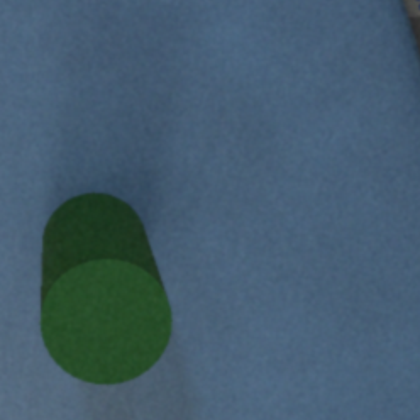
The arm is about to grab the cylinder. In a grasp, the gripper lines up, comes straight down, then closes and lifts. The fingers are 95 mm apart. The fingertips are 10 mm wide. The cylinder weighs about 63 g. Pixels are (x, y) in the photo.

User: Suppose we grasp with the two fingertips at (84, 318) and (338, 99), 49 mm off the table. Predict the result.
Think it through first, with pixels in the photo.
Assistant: Way in: a finger hits the cylinder at (97, 361).
Answer: A finger hits the cylinder on the way in.
